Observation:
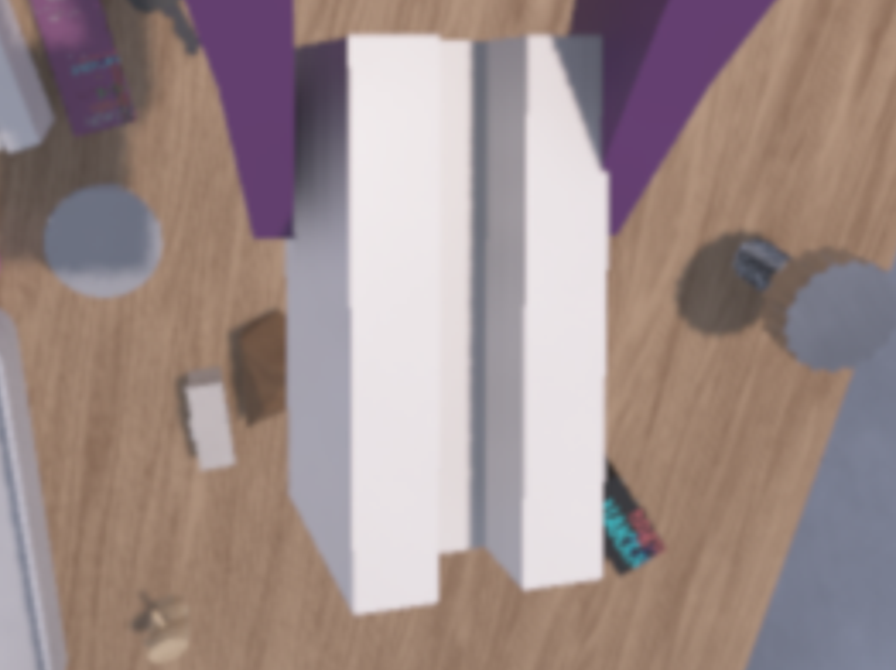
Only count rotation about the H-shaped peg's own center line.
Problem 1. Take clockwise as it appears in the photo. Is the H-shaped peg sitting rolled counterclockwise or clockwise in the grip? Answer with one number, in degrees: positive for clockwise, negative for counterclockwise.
-13

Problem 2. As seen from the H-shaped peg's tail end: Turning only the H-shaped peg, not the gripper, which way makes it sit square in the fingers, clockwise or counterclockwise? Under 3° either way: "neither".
Clockwise

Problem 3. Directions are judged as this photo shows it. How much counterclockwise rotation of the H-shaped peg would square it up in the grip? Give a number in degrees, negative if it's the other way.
-13

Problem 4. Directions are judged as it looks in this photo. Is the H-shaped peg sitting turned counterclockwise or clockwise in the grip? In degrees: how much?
13° counterclockwise
